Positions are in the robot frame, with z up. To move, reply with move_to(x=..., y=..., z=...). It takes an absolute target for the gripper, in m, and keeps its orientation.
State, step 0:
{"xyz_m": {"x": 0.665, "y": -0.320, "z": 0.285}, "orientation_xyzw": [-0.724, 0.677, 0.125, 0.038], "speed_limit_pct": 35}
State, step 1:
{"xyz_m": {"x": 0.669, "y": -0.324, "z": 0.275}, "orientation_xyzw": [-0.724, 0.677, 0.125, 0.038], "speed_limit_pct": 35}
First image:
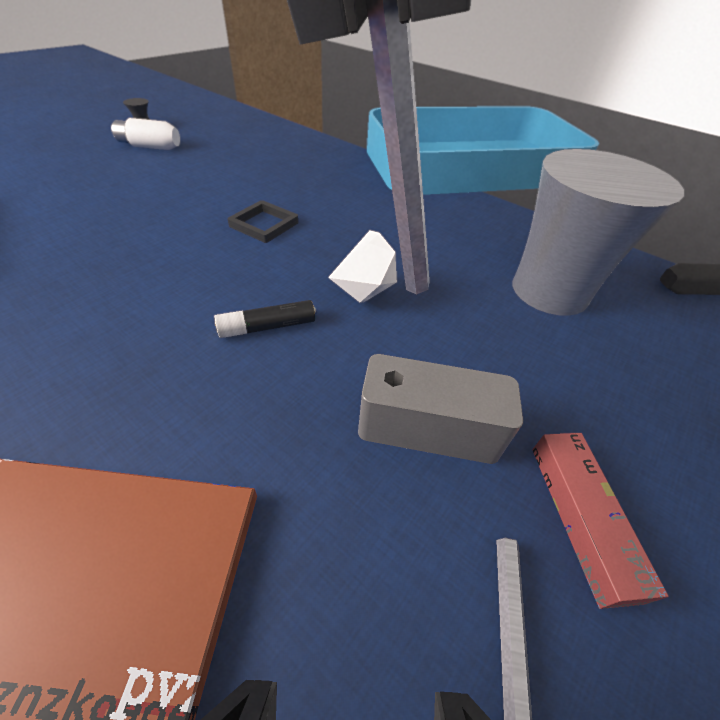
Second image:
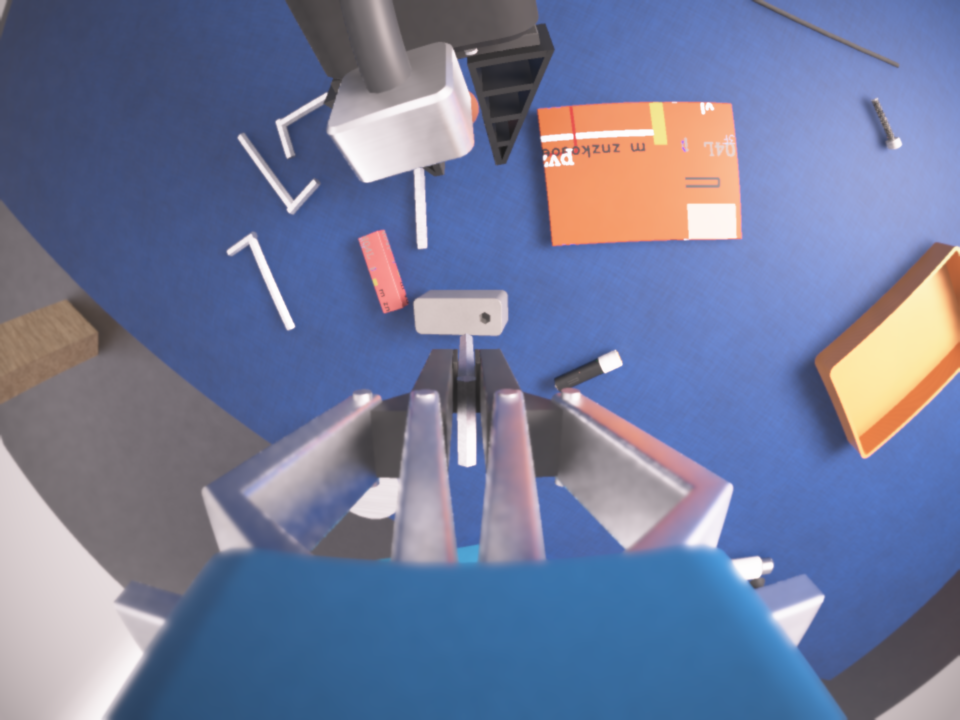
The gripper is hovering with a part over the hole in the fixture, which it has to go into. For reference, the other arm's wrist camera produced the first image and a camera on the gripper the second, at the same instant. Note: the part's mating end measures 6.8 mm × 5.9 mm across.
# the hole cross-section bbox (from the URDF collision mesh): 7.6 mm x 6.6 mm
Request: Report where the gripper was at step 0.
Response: {"x": 0.665, "y": -0.320, "z": 0.285}
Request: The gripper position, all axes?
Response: {"x": 0.669, "y": -0.324, "z": 0.275}
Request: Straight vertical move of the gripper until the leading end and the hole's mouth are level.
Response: move_to(x=0.669, y=-0.324, z=0.235)
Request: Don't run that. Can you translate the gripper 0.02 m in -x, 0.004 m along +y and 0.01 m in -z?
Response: move_to(x=0.649, y=-0.320, z=0.265)
